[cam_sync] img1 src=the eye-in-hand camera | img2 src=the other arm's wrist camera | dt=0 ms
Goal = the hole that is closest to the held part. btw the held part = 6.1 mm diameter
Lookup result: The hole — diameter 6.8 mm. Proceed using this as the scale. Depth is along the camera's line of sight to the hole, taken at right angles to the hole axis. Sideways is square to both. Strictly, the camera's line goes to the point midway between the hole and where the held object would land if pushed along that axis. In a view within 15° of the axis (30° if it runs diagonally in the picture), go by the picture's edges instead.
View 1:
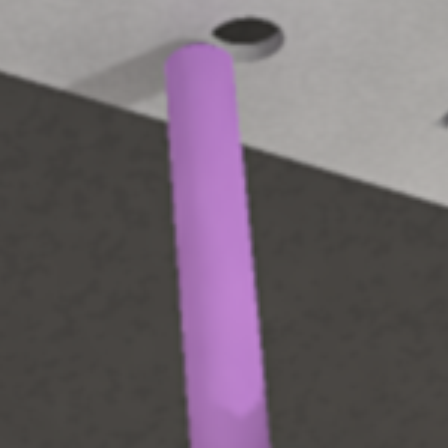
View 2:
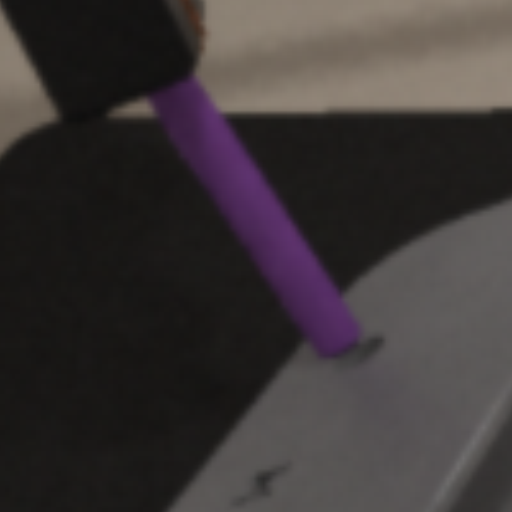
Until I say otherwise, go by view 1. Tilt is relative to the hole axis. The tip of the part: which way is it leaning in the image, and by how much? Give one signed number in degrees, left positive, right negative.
2°

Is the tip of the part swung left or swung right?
It's swung left.

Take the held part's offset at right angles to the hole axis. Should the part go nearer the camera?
Yes

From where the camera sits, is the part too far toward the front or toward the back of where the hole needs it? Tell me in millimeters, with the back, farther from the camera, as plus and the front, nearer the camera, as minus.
+1.7 mm

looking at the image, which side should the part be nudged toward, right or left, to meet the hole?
right
